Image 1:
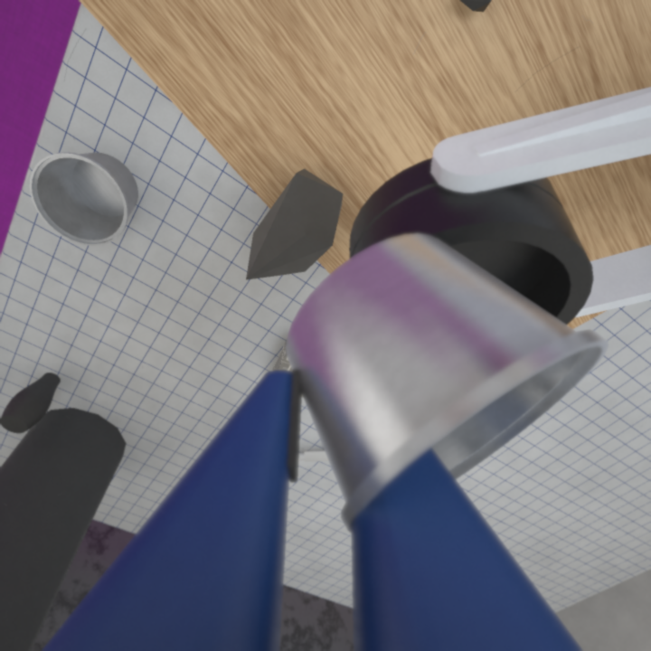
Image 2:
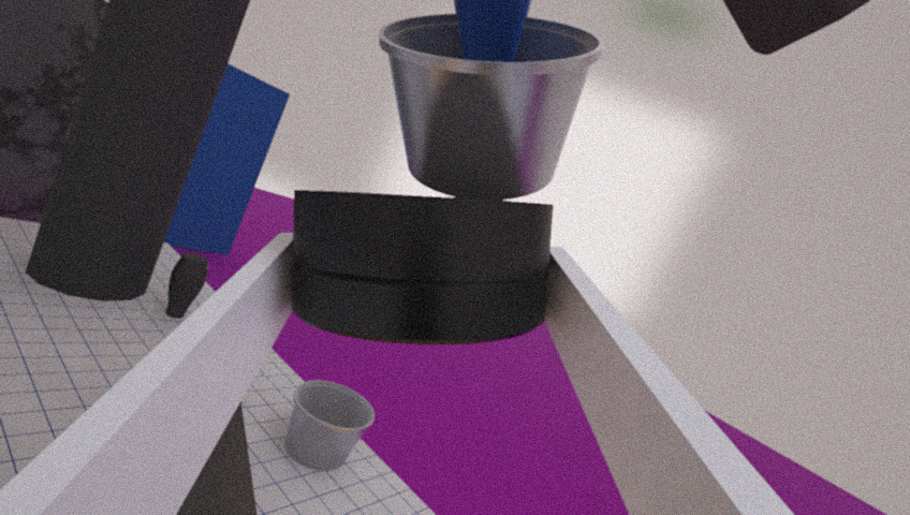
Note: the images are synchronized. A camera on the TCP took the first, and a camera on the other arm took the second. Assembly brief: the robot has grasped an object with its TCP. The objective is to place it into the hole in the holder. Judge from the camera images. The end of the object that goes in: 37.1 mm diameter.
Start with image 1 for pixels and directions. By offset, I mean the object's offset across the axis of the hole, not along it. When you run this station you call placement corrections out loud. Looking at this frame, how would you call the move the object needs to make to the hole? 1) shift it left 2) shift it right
2

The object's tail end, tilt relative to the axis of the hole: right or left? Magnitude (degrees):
29° right

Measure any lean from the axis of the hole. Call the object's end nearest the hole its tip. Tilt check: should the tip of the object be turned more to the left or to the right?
right

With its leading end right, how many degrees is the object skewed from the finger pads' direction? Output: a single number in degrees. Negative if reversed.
-30

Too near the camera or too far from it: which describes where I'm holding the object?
Too near the camera.

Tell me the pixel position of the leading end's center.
(371, 312)

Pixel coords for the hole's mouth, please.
(465, 311)

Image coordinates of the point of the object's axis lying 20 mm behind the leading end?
(435, 392)

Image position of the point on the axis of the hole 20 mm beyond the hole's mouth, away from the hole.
(483, 389)

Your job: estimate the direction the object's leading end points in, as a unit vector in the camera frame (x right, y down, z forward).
[-0.49, -0.70, 0.52]

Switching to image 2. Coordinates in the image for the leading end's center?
(480, 164)

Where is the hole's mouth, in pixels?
(425, 197)

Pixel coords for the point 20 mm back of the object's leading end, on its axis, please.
(486, 84)

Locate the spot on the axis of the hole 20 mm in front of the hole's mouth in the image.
(430, 99)

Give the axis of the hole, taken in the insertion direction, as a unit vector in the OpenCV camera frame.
[-0.05, 0.99, 0.11]

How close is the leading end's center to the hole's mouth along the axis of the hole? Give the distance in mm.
9 mm

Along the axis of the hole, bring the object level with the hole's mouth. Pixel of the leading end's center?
(478, 201)

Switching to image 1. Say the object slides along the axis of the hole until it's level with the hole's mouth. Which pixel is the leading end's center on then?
(368, 277)
